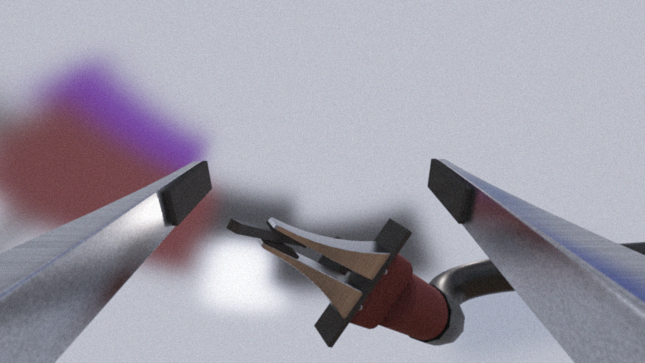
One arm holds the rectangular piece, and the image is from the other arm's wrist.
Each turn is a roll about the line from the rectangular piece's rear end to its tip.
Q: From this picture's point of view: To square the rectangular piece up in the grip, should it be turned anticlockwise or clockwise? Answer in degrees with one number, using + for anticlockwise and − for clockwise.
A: -12

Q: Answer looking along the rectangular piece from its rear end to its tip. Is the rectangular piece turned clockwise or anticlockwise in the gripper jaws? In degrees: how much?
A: 12° clockwise

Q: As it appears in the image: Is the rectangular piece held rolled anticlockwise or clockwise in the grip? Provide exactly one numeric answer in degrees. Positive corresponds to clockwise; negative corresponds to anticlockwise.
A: -12
